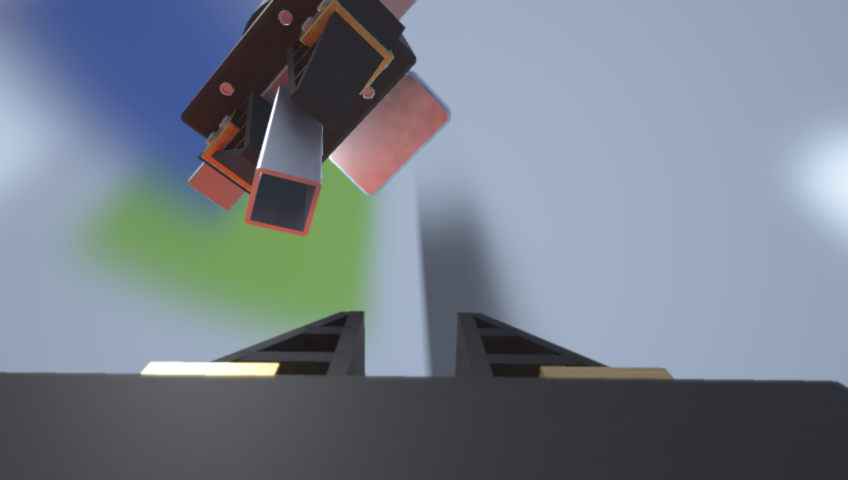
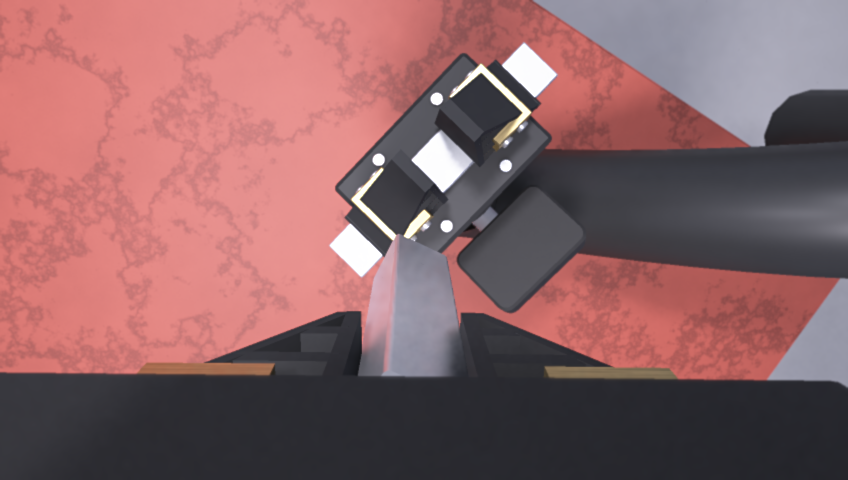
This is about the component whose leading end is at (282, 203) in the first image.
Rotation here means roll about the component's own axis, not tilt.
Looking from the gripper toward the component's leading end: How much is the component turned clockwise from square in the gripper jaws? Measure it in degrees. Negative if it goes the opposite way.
25

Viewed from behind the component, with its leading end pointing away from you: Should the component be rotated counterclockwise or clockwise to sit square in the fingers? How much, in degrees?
25 deg counterclockwise

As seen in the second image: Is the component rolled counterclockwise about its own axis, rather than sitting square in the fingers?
No

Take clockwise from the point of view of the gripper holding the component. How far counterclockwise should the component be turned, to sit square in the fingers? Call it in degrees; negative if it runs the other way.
25
